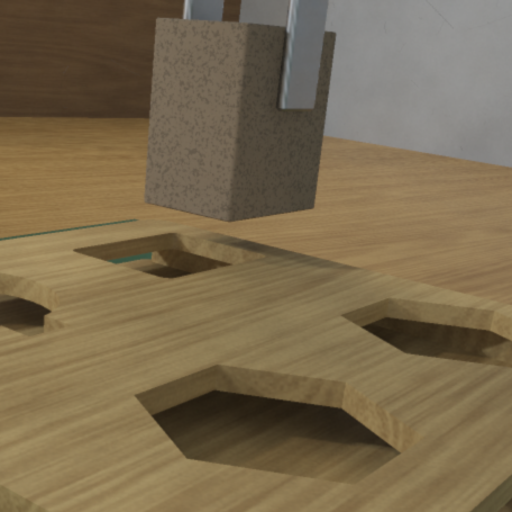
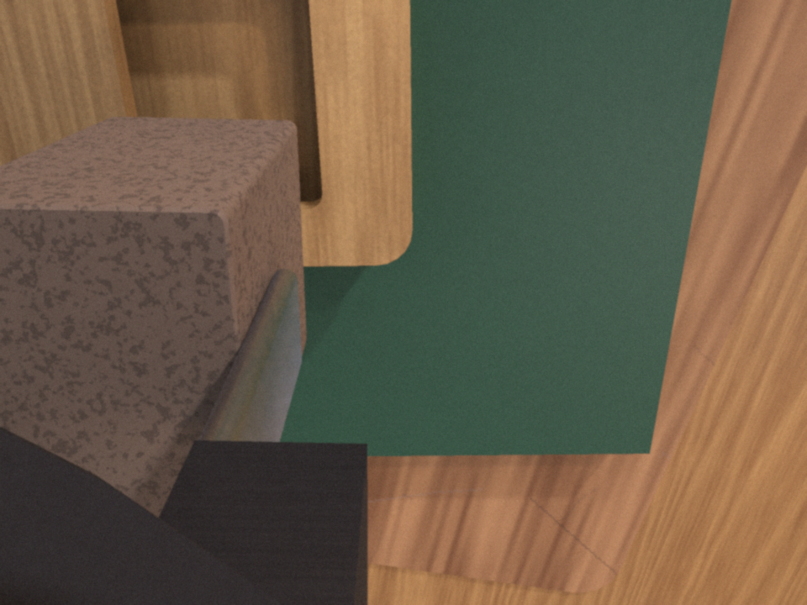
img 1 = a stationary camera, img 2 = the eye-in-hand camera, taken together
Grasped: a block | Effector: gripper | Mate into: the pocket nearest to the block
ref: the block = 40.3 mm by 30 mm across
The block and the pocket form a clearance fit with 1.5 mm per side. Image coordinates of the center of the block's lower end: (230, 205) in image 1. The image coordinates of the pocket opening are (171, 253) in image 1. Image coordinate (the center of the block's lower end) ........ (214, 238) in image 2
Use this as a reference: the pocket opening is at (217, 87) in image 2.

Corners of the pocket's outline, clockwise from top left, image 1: (68, 249), (174, 232), (269, 256), (168, 279)
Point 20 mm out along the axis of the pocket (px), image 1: (178, 176)
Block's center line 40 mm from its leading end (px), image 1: (245, 54)
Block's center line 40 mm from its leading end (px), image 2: (127, 355)
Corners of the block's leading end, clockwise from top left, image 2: (105, 116), (296, 120), (307, 344), (142, 341)
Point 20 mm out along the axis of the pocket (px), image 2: (181, 107)
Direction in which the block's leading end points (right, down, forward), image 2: [-0.01, -0.43, 0.91]
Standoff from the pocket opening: 11 mm
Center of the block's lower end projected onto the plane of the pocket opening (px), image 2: (229, 218)
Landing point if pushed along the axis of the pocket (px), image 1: (226, 243)
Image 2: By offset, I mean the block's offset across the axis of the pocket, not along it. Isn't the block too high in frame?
No
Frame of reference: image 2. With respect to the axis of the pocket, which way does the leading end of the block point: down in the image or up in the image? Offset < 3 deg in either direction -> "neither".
neither
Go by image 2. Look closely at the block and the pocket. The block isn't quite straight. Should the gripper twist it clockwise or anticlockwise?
anticlockwise
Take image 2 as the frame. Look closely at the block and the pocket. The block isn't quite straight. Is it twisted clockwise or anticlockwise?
clockwise
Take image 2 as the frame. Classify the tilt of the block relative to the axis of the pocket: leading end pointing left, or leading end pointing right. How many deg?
Left, 1 deg
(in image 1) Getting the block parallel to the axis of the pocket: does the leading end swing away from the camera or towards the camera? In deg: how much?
0 deg
